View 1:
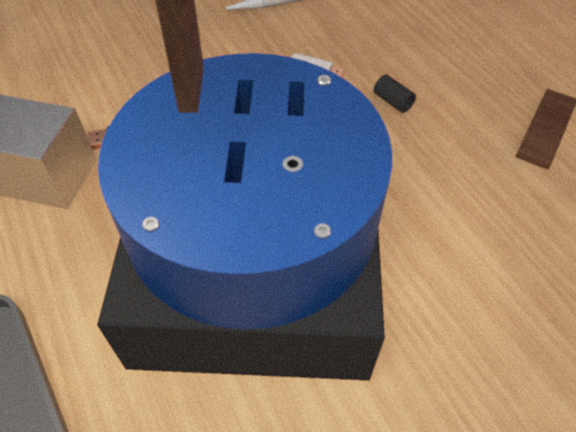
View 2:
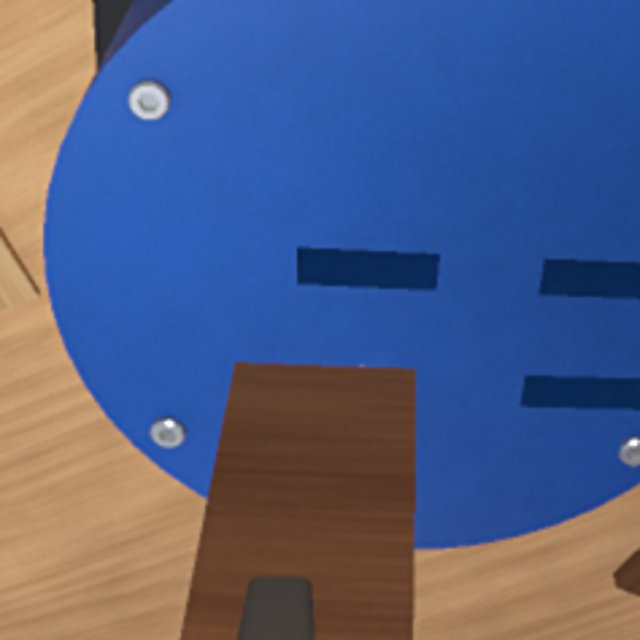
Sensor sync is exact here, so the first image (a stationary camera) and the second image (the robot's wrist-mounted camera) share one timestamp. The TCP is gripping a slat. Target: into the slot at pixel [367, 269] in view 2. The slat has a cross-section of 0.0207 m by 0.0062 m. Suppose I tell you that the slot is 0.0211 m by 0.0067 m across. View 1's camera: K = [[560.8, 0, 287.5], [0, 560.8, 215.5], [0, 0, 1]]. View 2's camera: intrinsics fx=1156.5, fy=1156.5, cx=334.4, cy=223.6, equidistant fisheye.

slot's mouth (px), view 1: (235, 161)
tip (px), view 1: (191, 90)
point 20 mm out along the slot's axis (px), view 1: (231, 124)
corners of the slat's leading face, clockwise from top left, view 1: (185, 68), (204, 68), (198, 113), (178, 113)
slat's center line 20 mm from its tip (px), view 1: (183, 39)
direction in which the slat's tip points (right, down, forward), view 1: [-0.02, 0.56, 0.83]
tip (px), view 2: (325, 385)
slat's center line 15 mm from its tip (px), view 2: (316, 476)
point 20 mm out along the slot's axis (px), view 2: (367, 351)
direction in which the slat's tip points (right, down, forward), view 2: [0.06, -0.53, 0.84]
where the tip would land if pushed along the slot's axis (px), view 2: (335, 206)
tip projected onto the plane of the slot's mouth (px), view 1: (206, 171)

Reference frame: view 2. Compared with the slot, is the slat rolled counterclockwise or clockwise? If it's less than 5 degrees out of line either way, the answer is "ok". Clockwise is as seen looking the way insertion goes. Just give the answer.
ok

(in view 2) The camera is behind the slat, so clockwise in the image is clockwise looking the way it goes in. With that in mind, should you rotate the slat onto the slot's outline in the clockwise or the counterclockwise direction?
Rotate it in the clockwise direction.

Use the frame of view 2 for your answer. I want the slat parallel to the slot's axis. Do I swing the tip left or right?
left

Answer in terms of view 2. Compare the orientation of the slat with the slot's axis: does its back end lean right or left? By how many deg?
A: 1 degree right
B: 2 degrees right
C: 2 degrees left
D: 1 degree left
C

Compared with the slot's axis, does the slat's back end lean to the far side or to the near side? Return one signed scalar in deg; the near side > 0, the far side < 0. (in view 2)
-1

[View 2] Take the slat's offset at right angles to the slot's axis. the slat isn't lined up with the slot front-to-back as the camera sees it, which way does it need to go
back, away from the camera

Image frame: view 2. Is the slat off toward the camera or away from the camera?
toward the camera
